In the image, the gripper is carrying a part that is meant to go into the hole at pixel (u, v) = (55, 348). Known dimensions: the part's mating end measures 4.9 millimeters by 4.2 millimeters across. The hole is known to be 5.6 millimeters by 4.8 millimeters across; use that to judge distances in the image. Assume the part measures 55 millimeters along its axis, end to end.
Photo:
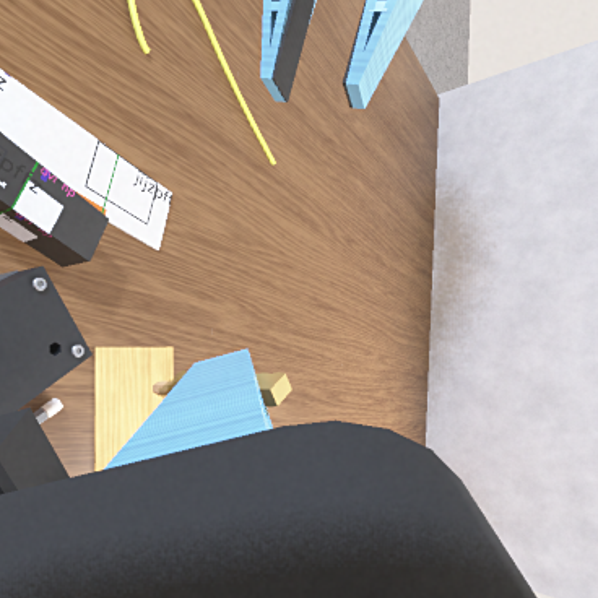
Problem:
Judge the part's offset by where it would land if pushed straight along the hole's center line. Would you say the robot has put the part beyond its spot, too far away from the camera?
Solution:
Yes
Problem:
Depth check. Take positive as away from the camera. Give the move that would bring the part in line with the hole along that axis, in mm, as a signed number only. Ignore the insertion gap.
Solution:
-13.5
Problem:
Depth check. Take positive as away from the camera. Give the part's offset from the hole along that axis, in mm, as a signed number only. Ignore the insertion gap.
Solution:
+13.5
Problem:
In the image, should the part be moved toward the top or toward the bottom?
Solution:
Top
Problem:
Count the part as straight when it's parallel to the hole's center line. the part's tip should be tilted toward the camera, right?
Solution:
yes
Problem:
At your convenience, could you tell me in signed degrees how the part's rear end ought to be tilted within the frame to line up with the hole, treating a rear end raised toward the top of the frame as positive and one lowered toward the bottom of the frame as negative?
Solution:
-3°
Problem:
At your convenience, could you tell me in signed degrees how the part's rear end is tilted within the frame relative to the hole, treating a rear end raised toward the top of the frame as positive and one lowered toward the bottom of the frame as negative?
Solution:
+3°
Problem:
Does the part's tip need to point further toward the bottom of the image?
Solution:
No
